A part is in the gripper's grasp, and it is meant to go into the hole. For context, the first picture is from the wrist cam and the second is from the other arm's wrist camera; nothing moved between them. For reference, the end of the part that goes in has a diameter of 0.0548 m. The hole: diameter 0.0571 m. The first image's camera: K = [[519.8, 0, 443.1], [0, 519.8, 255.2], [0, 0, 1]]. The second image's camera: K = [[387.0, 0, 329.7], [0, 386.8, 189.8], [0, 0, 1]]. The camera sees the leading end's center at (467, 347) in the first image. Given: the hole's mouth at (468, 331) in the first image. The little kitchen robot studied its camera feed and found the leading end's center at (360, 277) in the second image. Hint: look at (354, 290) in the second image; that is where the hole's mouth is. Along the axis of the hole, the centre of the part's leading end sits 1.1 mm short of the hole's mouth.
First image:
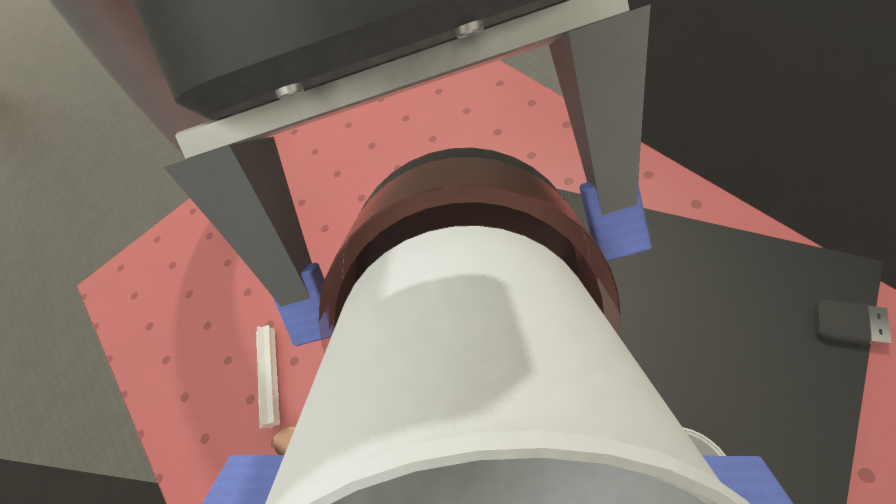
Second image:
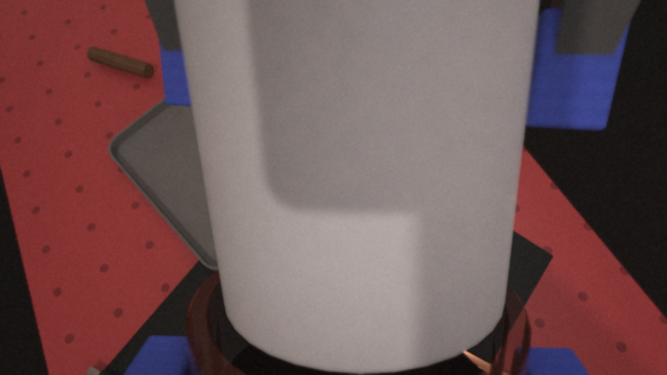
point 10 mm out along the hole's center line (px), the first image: (469, 358)
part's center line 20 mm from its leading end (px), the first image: (474, 408)
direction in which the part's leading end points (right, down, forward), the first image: [-0.02, -0.38, 0.93]
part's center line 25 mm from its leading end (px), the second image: (356, 159)
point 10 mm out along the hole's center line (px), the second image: (354, 244)
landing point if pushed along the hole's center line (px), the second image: (360, 282)
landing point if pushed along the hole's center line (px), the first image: (466, 344)

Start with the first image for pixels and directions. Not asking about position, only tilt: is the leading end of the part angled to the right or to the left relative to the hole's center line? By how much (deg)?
left, 2 degrees

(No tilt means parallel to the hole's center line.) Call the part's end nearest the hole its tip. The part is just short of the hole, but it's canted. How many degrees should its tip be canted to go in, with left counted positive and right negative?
-2°

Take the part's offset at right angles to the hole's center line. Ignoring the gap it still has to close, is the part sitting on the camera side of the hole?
No

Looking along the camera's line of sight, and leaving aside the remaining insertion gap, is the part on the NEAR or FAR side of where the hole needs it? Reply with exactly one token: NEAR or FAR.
FAR
